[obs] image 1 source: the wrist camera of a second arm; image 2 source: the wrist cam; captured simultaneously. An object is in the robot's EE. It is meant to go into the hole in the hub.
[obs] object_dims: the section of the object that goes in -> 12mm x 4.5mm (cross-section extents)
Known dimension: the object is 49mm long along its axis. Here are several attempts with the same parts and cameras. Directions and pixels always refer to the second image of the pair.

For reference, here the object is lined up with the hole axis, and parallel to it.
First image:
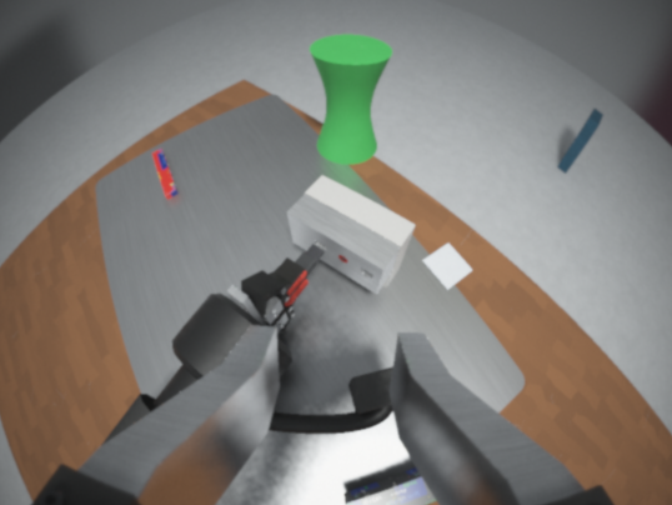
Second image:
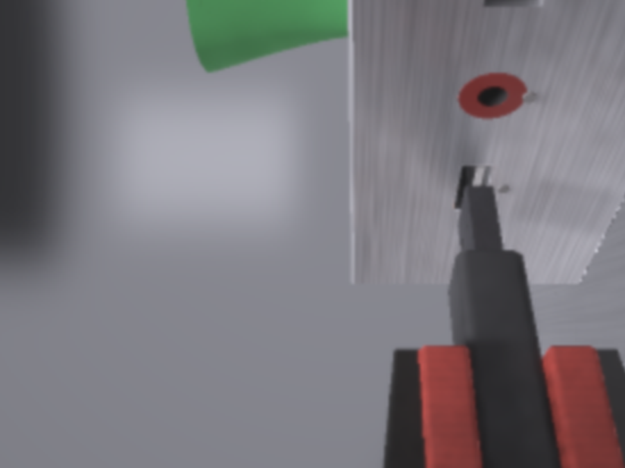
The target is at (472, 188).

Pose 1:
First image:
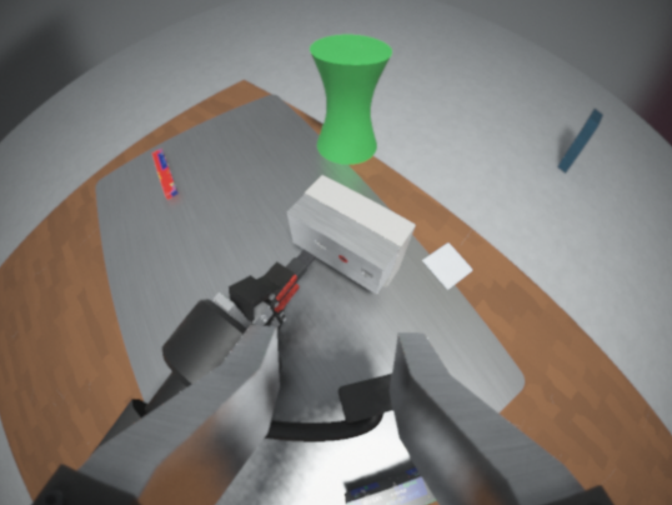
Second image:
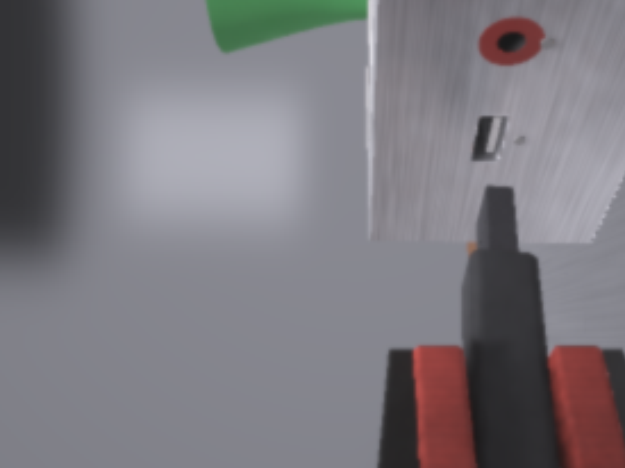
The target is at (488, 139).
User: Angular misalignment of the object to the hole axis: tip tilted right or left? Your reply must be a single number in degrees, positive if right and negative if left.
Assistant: 3.9

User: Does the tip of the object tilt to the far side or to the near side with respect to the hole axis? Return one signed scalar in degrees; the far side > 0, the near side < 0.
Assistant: 1.0

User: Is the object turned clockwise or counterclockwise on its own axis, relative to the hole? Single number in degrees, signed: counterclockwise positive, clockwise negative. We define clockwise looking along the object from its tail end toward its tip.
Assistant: 0.0

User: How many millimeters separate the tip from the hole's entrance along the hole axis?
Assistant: 12 mm

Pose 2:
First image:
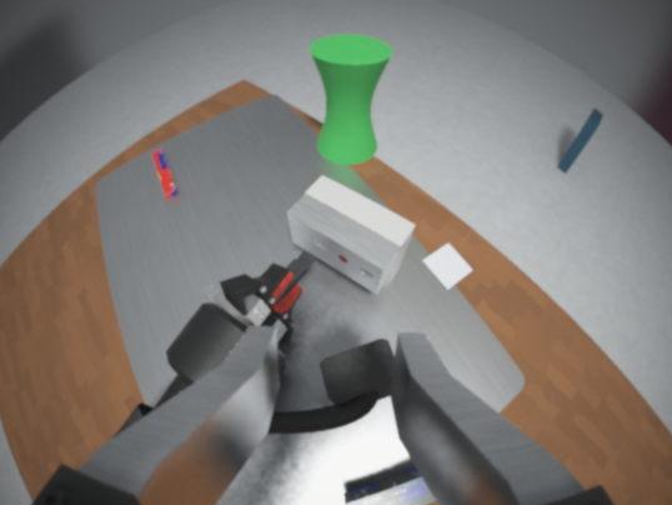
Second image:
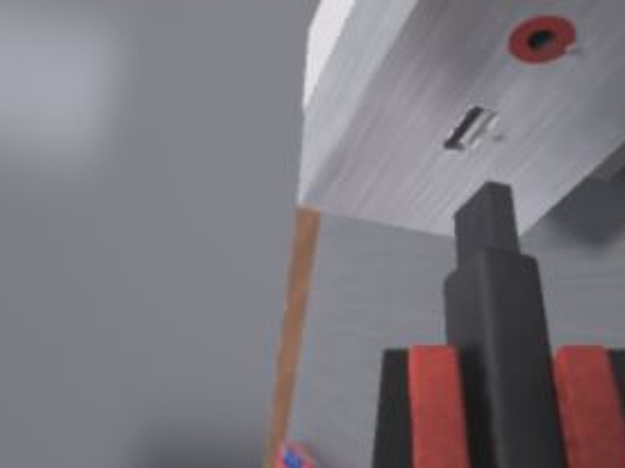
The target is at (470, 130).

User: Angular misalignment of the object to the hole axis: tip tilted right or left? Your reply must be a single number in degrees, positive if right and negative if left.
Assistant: 1.1

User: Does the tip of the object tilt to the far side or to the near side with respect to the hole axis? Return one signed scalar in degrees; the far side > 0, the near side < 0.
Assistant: -2.0

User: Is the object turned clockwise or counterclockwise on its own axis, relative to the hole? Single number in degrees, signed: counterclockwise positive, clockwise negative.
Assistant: 0.4

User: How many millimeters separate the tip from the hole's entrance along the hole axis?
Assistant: 12 mm

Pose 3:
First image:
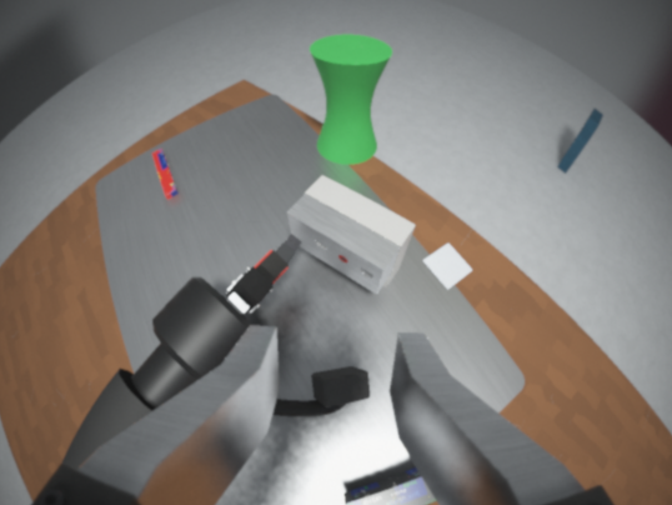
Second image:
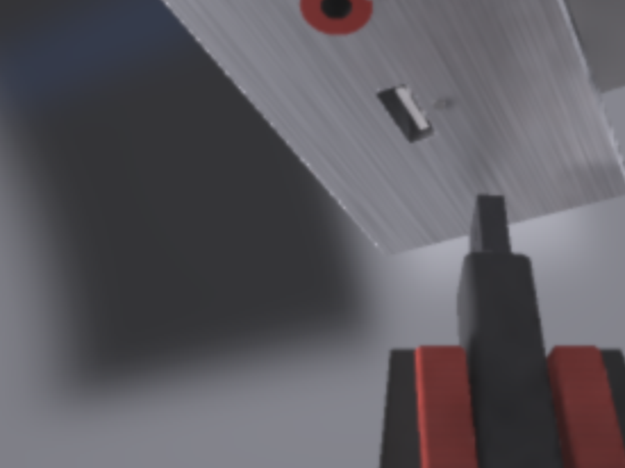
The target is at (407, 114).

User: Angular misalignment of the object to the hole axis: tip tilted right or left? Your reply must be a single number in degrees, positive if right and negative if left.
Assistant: 1.4

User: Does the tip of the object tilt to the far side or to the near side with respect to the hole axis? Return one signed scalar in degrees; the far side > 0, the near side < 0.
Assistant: 4.4

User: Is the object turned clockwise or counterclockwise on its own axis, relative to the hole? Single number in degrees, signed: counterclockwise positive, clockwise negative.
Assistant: -27.4

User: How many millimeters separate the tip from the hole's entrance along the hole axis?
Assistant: 5 mm
